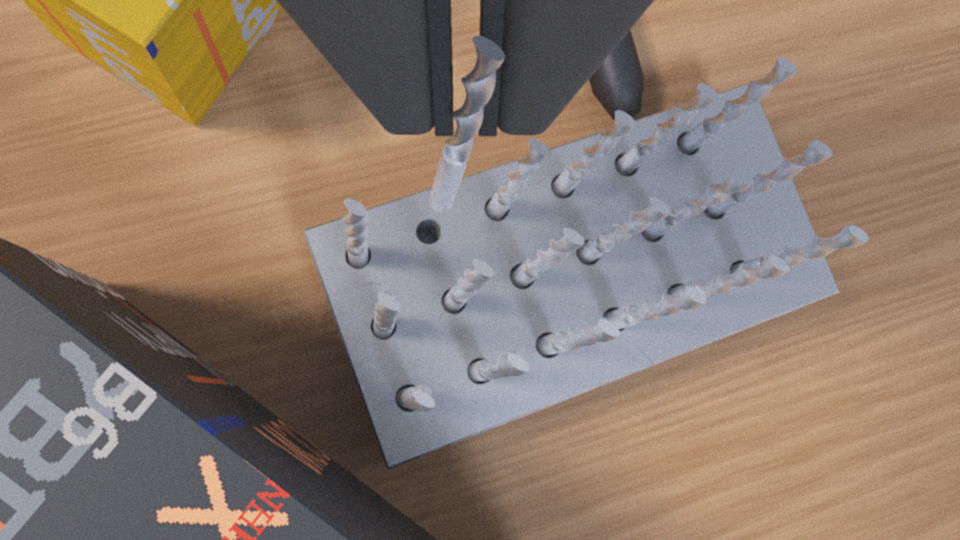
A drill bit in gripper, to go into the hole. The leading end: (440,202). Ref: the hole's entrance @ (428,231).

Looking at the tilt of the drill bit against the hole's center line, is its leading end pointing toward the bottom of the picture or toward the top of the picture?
down
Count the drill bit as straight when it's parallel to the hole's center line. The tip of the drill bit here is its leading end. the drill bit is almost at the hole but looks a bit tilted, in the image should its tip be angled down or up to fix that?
its tip should be angled up.
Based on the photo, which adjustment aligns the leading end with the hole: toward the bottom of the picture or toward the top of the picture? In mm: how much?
up, 0.5 mm
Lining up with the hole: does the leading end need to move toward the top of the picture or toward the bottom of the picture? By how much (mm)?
up, 0.5 mm
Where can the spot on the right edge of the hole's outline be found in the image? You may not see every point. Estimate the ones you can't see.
(441,232)
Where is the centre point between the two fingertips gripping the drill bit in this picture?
(465,116)
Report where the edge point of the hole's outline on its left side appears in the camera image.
(416,231)
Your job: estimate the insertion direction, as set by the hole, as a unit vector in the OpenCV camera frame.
[-0.14, 0.15, 0.98]
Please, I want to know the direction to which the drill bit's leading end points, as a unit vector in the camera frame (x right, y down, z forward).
[-0.14, 0.20, 0.97]
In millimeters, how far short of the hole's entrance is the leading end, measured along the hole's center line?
Hard to tell when looking along the axis: about 12 to 29 mm. A side view would settle it.
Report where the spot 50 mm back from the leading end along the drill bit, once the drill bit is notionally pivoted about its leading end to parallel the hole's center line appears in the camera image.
(485,81)
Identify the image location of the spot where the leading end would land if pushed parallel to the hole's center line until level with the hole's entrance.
(428,234)
